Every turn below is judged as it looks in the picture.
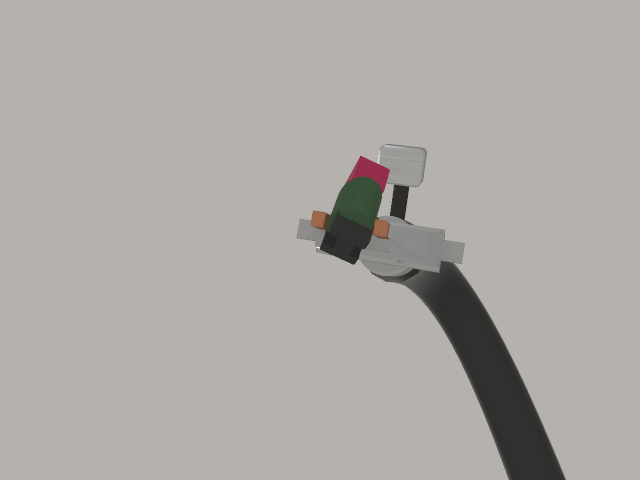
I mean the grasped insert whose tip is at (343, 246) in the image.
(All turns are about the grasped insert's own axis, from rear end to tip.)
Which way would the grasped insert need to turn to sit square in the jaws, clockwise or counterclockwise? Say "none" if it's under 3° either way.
Counterclockwise
